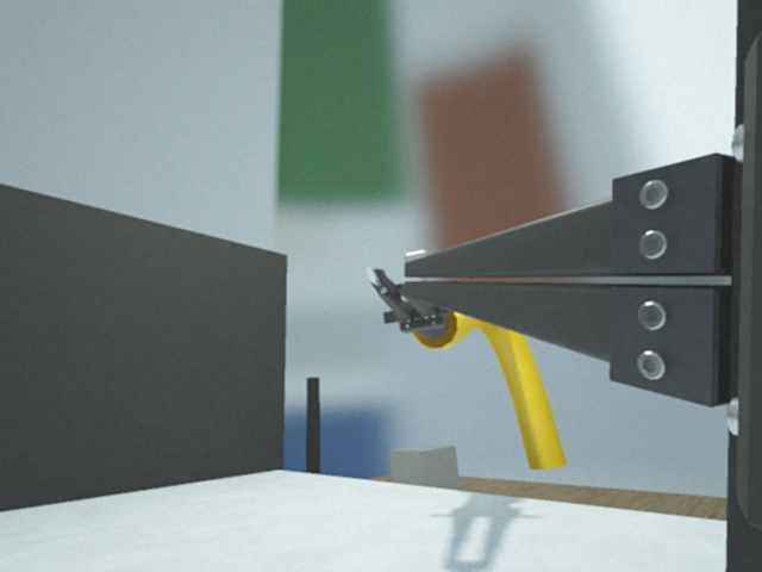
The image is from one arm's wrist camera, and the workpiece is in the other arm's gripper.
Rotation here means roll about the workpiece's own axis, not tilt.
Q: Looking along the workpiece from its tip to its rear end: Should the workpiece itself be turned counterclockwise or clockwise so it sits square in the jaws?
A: Clockwise
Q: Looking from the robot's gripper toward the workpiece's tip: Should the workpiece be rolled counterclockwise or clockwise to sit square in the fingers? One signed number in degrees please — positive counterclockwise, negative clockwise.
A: 17
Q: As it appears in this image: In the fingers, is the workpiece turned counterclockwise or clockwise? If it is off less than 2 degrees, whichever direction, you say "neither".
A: Counterclockwise
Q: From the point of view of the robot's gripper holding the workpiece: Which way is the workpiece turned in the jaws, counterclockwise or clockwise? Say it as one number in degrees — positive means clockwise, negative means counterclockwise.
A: 17
